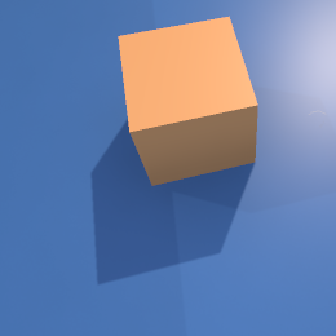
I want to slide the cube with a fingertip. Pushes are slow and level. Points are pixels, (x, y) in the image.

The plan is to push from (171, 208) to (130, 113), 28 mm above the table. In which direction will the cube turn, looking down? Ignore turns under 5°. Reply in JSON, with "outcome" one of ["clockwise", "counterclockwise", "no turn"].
{"outcome": "clockwise"}
